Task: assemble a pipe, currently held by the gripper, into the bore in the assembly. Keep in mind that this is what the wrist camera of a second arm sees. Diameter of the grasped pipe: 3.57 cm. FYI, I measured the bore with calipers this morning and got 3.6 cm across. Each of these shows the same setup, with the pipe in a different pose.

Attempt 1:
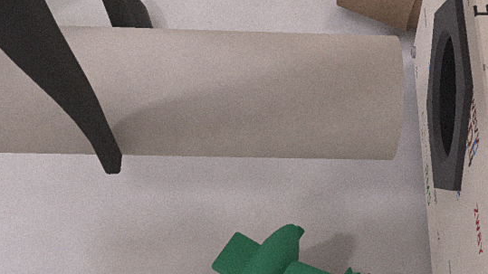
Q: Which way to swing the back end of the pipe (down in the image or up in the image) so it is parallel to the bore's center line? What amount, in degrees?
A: Down, 2°
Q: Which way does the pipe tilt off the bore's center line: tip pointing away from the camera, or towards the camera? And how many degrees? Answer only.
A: Away, 3°
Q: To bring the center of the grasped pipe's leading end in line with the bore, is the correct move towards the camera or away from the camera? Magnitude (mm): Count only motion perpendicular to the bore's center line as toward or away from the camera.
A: Away, 7 mm
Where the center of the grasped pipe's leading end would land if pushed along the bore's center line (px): (447, 98)

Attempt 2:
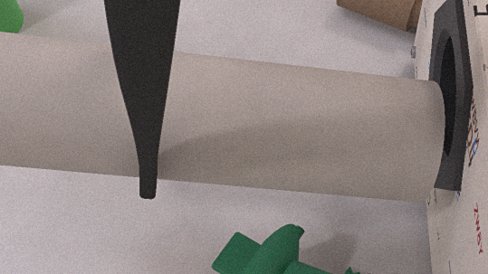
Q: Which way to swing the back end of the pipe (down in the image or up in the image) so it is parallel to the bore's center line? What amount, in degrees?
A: Down, 6°
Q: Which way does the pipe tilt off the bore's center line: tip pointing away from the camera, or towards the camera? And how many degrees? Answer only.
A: Away, 7°
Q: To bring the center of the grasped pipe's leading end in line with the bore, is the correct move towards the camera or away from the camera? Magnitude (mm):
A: Away, 6 mm
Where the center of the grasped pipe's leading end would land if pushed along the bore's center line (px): (446, 141)

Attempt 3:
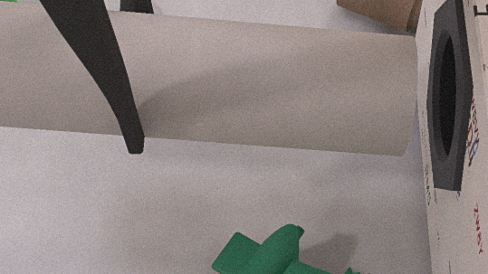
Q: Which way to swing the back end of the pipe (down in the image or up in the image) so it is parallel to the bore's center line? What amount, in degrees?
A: Down, 5°
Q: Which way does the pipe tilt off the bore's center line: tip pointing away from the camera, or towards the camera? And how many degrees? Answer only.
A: Away, 2°
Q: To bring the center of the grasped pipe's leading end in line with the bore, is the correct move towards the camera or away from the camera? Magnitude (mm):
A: 0 mm
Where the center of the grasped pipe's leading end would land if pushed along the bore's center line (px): (443, 96)

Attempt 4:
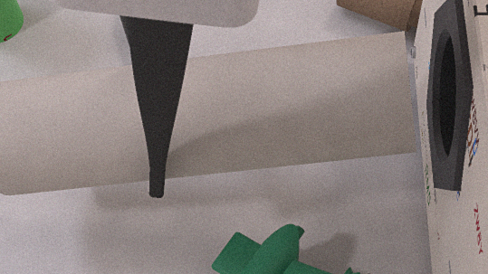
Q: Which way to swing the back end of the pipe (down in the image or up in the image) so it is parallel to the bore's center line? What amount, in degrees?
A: Up, 6°
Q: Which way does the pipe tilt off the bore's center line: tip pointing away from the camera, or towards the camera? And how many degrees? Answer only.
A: Towards, 8°
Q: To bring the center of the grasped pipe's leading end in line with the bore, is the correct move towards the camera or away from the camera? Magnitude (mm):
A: Away, 2 mm
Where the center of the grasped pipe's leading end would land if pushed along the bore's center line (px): (444, 92)

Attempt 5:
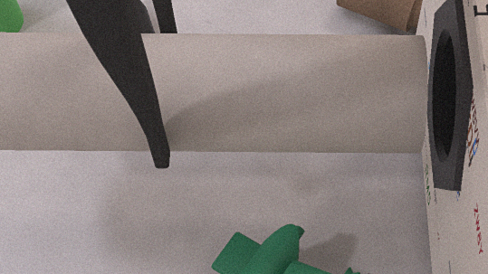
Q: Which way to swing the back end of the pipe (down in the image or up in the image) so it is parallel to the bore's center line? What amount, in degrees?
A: Down, 1°
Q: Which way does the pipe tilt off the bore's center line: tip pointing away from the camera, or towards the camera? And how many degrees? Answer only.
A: Towards, 2°
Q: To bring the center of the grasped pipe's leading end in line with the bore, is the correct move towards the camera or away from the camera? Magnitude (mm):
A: Towards, 5 mm
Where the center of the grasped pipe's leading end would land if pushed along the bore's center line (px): (440, 94)

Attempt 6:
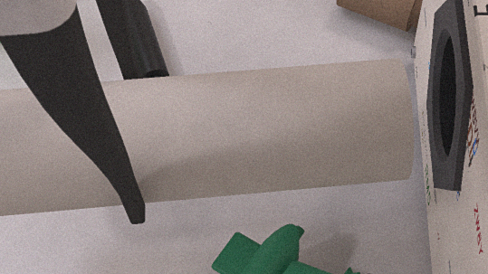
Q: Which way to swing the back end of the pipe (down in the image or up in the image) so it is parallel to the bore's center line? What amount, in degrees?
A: Up, 5°
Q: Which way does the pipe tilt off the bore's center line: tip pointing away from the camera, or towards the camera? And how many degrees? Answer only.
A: Away, 3°
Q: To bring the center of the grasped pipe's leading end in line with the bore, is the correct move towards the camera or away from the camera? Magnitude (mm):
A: Away, 5 mm
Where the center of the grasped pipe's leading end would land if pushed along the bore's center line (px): (445, 119)

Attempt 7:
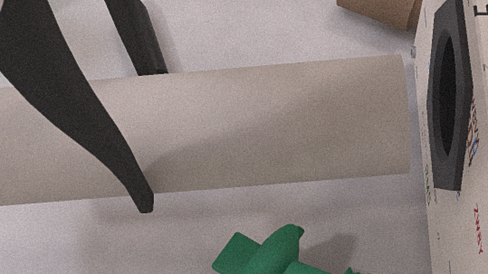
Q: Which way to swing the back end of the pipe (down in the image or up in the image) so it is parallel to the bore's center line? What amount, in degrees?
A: Up, 5°
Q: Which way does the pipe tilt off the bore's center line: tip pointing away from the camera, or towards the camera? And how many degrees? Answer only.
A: Towards, 3°
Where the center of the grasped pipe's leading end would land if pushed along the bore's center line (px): (443, 114)

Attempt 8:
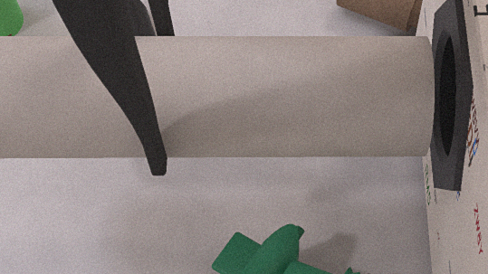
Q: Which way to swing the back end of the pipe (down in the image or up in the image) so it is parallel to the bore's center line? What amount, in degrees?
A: 0°
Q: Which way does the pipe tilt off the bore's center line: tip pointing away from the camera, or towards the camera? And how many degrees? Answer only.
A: 0°
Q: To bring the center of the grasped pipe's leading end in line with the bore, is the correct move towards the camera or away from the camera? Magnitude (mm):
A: 0 mm
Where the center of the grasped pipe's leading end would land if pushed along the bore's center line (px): (443, 96)
